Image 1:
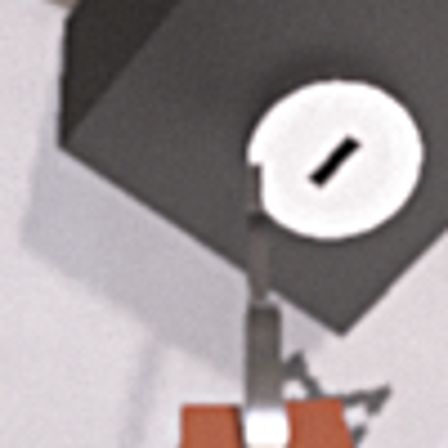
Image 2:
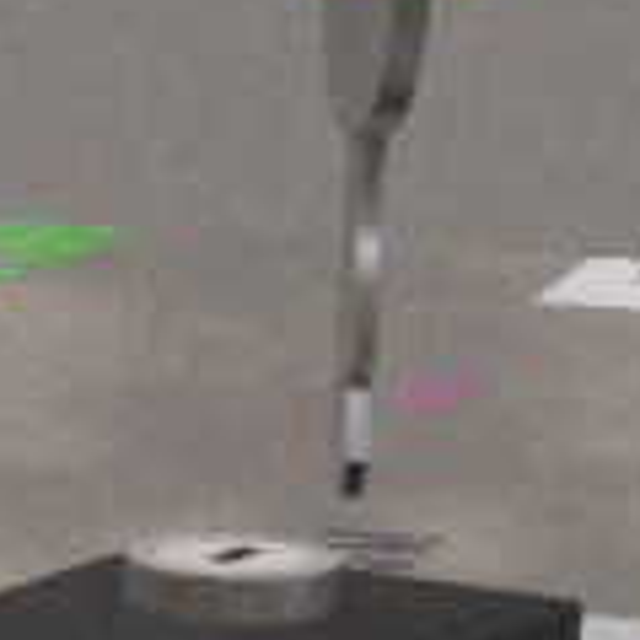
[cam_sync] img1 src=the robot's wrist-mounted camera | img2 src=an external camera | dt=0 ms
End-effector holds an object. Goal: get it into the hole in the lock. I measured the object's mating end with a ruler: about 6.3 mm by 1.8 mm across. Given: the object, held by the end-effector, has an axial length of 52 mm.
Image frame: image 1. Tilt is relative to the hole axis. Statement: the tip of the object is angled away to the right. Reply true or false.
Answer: true

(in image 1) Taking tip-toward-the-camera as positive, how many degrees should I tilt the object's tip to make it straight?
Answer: -6.9 degrees

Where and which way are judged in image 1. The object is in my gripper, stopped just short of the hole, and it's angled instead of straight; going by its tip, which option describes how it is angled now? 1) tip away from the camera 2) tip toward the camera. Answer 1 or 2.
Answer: 2

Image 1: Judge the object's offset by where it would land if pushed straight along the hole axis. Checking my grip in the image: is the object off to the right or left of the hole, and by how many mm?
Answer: Left, 8.1 mm

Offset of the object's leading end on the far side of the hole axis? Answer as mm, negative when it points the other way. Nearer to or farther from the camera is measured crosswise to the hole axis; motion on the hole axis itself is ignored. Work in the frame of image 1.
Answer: -3.4

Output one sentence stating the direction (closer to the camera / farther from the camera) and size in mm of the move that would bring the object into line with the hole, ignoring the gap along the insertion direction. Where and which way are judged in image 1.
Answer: Move it 3.4 mm farther from the camera.

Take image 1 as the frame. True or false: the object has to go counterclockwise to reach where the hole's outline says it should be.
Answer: False.

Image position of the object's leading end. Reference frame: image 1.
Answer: (254, 168)

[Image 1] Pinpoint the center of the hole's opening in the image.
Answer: (334, 161)

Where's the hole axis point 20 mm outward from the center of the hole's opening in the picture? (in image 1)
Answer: (352, 262)

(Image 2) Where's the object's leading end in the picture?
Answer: (348, 497)

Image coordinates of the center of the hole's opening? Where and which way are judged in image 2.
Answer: (234, 555)

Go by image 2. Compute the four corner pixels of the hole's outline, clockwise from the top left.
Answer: (201, 560), (241, 547), (266, 550), (227, 564)

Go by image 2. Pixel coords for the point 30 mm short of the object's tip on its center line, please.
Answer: (369, 109)

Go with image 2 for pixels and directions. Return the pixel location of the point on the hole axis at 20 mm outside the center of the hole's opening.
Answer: (245, 302)

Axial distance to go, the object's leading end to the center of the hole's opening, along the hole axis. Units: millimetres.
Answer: 5.1 mm

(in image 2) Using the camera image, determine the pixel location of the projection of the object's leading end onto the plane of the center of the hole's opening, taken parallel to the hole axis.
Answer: (345, 560)

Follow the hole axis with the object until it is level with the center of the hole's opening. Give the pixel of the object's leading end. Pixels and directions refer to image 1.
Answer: (251, 144)
